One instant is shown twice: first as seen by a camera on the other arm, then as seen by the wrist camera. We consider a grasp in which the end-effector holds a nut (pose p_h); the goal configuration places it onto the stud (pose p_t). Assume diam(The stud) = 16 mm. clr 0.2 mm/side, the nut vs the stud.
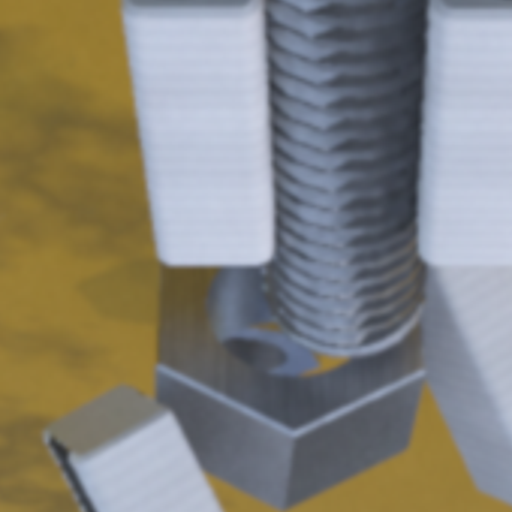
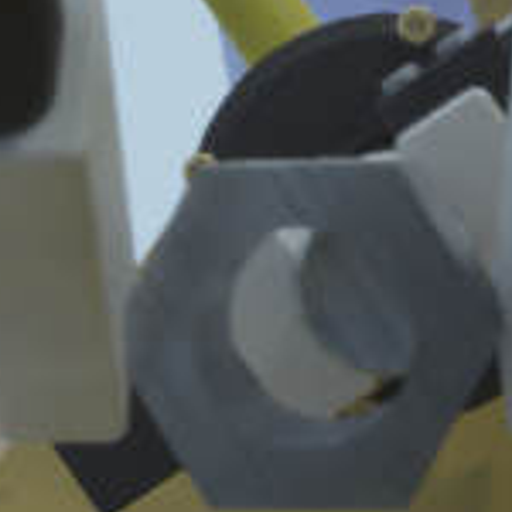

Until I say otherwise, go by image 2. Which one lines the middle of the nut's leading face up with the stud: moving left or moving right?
Right
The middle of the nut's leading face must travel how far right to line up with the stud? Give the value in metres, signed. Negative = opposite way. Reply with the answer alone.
0.0046
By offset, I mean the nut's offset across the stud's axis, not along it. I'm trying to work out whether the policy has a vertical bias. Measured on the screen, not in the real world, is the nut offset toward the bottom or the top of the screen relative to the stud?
Bottom
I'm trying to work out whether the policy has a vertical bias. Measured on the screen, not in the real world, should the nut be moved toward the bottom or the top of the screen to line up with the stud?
Top
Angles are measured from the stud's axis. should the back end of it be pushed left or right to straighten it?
right
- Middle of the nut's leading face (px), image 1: x=291, y=306
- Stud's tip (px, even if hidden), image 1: x=346, y=292
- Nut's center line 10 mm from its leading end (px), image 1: x=283, y=366
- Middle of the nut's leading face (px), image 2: x=330, y=318
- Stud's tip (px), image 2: x=387, y=283
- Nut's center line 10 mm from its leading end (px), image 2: x=310, y=333
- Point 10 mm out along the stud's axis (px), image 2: x=386, y=293
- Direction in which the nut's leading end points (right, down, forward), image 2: [0.13, -0.11, 0.98]
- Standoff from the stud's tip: 0.0018 m
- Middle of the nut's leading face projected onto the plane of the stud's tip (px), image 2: x=331, y=316
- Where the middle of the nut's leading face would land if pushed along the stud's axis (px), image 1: x=290, y=295
